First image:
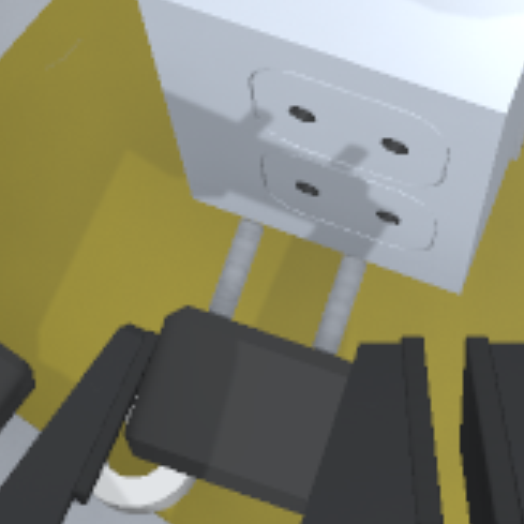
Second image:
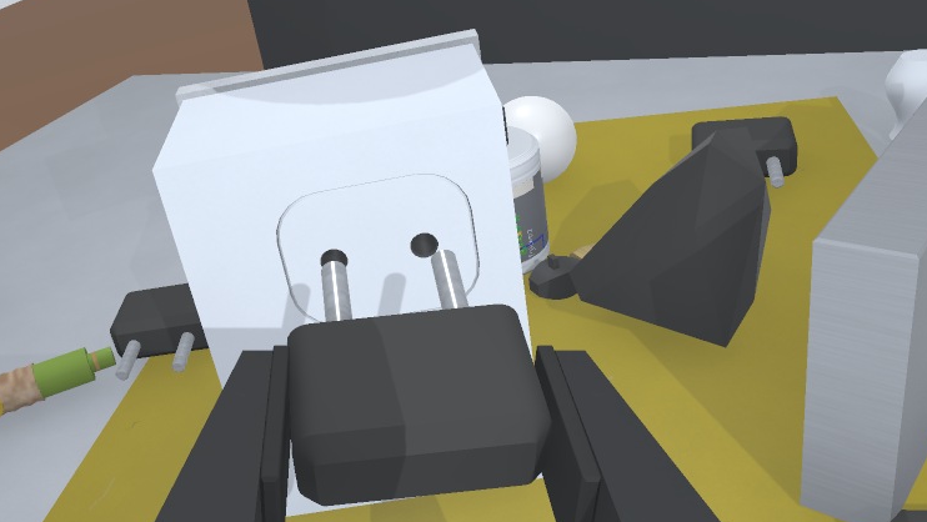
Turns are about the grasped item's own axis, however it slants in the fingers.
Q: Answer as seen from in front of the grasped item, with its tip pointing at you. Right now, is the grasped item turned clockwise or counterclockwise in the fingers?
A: clockwise
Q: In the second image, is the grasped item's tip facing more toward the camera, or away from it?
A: away
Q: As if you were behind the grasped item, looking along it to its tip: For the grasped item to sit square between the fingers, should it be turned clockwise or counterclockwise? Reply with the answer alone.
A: clockwise
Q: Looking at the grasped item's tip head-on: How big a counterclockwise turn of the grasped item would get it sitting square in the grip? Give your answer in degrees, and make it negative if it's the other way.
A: 4
